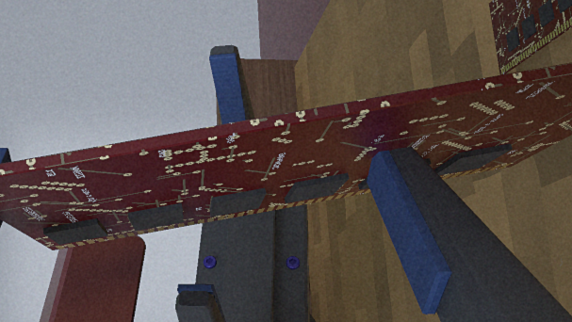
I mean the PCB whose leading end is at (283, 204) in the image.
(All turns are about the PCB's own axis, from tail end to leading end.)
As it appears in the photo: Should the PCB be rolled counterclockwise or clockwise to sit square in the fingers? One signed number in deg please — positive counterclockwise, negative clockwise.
-10
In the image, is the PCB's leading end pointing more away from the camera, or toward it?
Away
